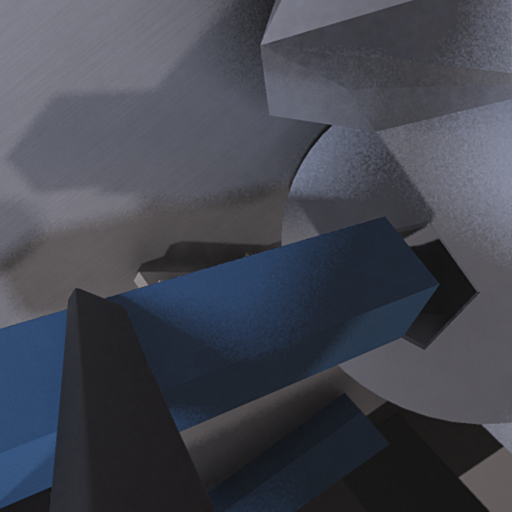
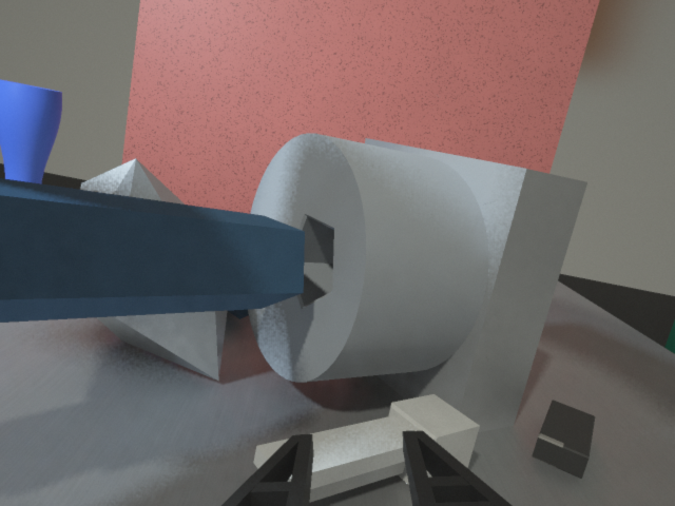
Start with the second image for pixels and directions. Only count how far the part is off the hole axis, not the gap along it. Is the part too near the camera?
No
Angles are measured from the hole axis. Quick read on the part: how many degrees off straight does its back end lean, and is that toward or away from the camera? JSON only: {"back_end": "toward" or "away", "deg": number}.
{"back_end": "toward", "deg": 19}
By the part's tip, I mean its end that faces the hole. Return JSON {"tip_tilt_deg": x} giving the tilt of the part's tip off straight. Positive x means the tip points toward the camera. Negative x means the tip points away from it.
{"tip_tilt_deg": -19}
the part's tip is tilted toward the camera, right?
no
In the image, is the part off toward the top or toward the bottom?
Bottom
